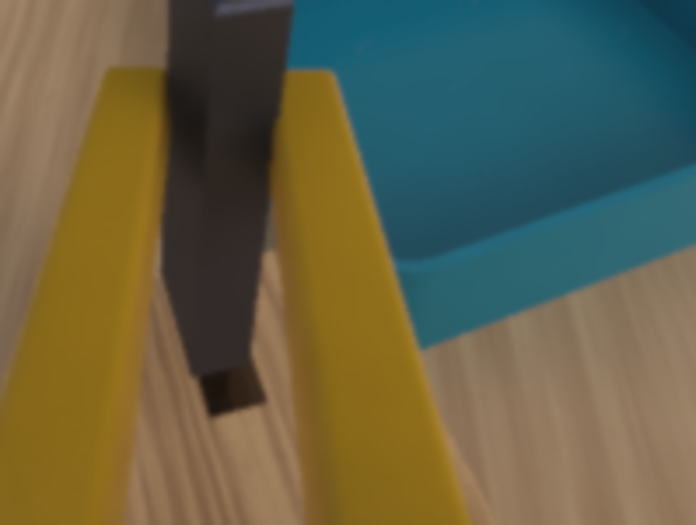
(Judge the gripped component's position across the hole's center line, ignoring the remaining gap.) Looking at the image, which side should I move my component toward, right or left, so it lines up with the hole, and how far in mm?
Right, 2.7 mm

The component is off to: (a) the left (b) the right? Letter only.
a

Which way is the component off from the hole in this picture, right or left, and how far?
Left, 2.7 mm

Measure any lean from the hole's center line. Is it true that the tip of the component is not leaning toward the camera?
No

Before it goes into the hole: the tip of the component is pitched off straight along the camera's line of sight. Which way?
Toward the lens

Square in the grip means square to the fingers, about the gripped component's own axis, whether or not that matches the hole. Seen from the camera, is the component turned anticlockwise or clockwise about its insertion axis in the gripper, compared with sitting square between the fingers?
Anticlockwise

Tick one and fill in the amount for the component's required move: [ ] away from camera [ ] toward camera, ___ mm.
Away from camera, 1.6 mm

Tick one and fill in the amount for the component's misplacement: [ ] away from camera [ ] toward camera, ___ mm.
Toward camera, 1.6 mm

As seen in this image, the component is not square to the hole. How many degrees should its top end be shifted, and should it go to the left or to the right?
2.8 degrees, to the left

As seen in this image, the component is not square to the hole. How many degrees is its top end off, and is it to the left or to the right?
2.8 degrees, to the right

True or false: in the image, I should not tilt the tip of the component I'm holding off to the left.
True
